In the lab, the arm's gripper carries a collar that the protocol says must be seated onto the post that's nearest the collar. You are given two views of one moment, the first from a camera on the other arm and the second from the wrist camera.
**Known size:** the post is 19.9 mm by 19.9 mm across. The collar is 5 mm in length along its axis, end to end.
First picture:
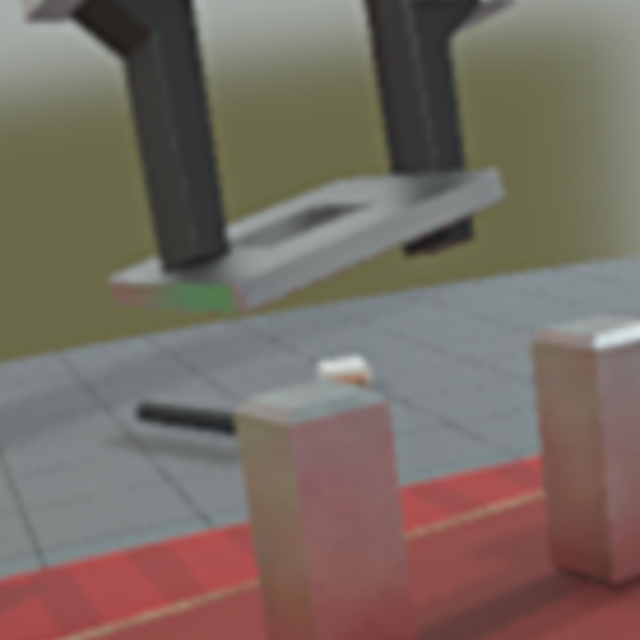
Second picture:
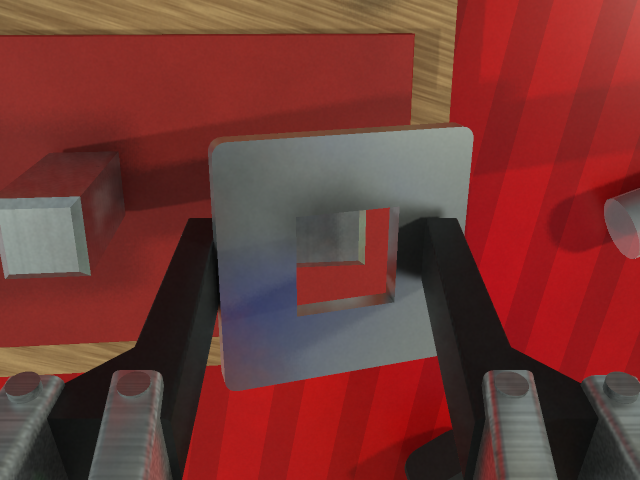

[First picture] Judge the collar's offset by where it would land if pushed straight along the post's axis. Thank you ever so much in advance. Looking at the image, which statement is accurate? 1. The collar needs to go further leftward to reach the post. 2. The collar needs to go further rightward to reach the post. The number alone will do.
1
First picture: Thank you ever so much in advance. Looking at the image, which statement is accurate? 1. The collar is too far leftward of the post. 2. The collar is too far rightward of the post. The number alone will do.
2
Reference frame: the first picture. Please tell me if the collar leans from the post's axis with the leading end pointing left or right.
right
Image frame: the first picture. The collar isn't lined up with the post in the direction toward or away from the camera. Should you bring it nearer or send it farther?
Farther
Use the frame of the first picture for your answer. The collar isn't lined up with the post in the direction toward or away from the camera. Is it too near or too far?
Too near
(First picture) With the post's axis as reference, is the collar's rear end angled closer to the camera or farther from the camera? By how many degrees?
4.3 degrees closer
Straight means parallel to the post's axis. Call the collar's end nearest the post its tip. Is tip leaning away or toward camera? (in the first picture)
away
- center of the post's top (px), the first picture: (308, 393)
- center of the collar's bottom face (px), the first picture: (302, 251)
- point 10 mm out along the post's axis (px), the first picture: (301, 337)
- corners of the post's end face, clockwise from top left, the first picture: (246, 398), (324, 379), (371, 389), (291, 409)
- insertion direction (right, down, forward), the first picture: [0.12, 0.95, 0.30]
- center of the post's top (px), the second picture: (326, 231)
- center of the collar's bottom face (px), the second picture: (340, 253)
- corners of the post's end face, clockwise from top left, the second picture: (293, 200), (359, 198), (358, 260), (294, 263)
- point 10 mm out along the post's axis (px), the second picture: (331, 246)
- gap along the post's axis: 25 mm
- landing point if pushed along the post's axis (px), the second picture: (326, 215)
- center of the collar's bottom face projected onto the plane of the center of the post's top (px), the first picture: (320, 396)
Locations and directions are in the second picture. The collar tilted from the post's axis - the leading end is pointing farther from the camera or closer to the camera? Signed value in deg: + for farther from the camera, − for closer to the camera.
-5.2
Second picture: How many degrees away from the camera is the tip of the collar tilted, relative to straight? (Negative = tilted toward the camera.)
-5.2°
